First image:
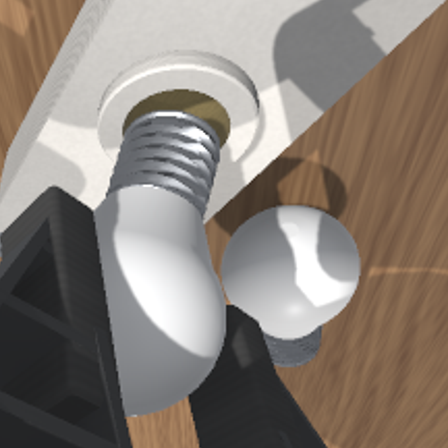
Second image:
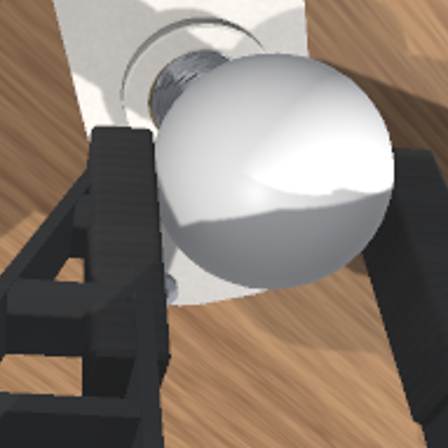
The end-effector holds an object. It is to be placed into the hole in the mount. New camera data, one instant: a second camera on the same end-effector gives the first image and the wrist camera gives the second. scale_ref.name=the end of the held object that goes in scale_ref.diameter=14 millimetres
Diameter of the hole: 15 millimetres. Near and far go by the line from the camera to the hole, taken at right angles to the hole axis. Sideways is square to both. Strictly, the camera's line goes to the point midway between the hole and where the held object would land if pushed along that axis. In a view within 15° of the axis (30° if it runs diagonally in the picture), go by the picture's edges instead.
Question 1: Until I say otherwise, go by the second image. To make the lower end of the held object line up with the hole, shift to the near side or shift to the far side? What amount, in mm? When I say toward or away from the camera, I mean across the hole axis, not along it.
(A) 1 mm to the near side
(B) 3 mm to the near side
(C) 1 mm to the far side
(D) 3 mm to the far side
C
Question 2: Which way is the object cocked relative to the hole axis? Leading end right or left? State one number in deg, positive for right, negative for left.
-8
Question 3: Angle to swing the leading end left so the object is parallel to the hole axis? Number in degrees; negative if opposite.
-8
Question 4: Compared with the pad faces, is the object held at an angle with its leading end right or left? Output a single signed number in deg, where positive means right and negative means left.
-5
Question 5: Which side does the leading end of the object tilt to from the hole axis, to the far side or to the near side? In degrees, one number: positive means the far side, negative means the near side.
5
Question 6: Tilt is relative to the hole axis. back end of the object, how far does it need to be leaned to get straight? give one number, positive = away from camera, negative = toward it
+5°
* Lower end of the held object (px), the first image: (172, 142)
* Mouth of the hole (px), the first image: (175, 131)
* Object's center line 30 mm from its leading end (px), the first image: (121, 321)
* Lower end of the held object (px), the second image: (198, 97)
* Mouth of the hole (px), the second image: (200, 100)
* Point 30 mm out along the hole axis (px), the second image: (240, 211)
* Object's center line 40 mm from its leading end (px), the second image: (305, 212)
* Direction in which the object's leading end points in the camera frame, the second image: [-0.11, -0.41, 0.90]
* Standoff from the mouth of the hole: 1 mm
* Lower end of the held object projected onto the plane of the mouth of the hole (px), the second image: (197, 94)
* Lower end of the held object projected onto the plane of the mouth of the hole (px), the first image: (172, 136)
